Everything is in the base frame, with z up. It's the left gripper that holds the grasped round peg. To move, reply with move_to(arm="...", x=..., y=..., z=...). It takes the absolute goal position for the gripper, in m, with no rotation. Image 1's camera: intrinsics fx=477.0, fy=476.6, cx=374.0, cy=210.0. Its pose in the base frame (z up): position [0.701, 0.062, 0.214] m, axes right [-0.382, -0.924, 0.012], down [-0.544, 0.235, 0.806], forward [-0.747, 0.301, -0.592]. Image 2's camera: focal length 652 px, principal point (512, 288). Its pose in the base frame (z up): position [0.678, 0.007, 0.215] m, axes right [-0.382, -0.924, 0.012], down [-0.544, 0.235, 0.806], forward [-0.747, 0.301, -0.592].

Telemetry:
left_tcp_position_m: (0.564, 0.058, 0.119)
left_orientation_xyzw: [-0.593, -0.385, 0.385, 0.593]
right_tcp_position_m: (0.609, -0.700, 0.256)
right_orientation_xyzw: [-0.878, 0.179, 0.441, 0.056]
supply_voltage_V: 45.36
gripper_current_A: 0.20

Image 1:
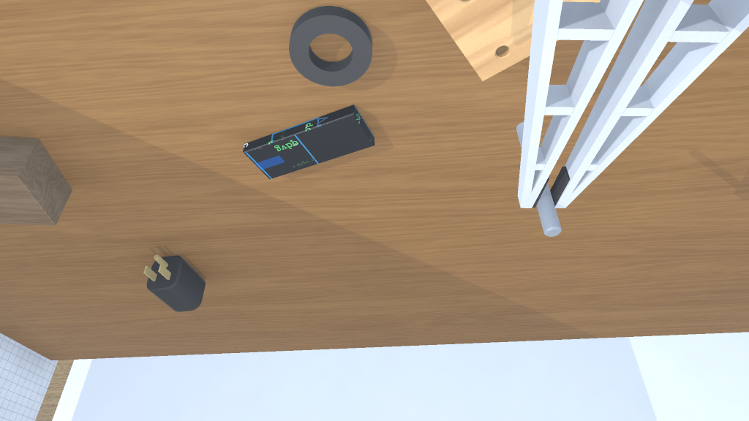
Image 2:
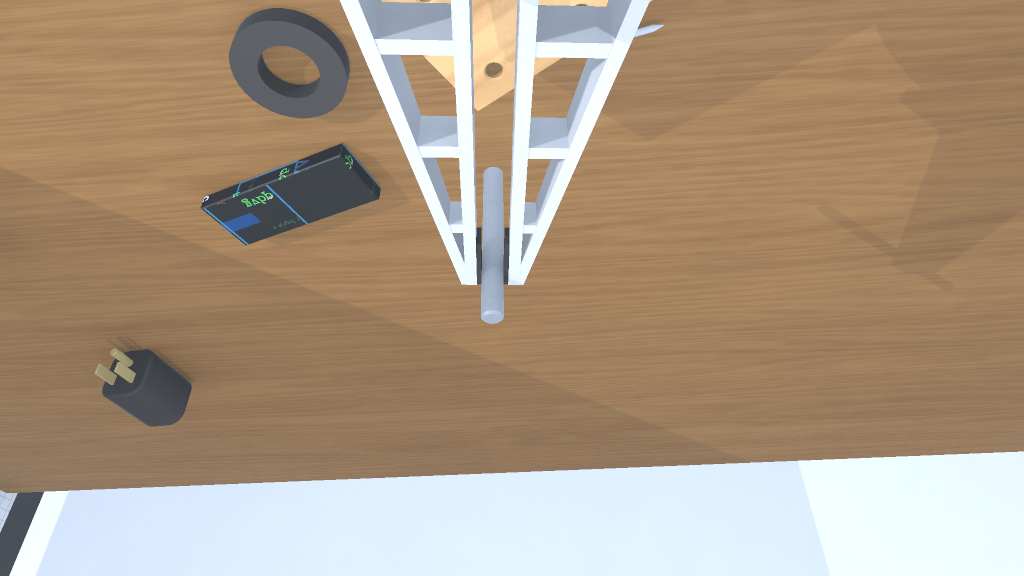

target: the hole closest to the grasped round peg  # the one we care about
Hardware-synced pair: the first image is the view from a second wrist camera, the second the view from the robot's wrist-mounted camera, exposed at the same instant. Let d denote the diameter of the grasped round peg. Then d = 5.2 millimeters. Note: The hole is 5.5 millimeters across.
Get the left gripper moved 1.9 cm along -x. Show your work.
Now at (0.564, 0.058, 0.119)
Move by (-0.019, 0.000, 0.000)
x: 0.564 - 0.019 = 0.545
y: 0.058 + 0.000 = 0.058
z: 0.119 + 0.000 = 0.119
Answer: move_to(arm="left", x=0.545, y=0.058, z=0.119)
